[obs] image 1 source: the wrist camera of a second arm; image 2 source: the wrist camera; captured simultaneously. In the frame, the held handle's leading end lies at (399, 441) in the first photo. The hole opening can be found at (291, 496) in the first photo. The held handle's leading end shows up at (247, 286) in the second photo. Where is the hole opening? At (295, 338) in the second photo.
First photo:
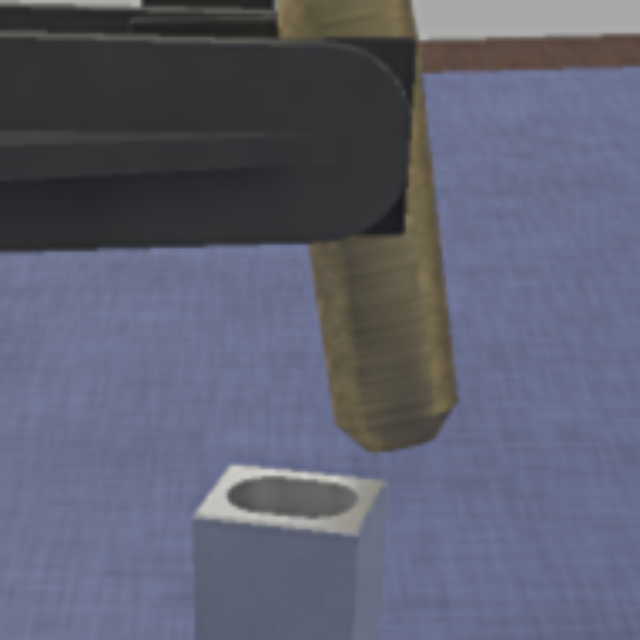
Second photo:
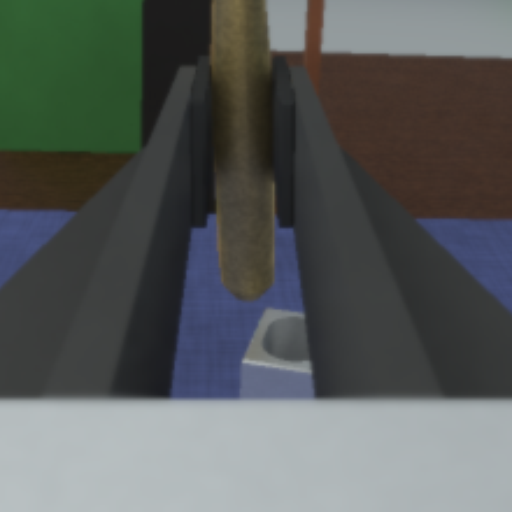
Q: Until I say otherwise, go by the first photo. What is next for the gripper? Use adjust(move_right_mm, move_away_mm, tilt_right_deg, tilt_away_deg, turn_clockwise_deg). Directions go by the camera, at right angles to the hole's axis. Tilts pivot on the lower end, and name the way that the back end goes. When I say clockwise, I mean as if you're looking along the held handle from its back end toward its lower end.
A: adjust(-13.0, -8.9, 10, -4, 20)

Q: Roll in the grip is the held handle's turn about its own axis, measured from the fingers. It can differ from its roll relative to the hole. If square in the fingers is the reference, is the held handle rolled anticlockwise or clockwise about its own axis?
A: Anticlockwise
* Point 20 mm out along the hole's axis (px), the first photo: (294, 334)
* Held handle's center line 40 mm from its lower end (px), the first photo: (355, 96)
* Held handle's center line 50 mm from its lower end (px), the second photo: (240, 49)
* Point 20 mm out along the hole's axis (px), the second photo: (302, 237)
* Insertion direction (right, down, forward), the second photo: [-0.04, 0.96, 0.28]
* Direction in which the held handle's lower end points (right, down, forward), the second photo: [0.02, 0.89, 0.45]
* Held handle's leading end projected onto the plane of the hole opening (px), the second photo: (246, 302)
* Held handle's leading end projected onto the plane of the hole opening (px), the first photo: (398, 468)
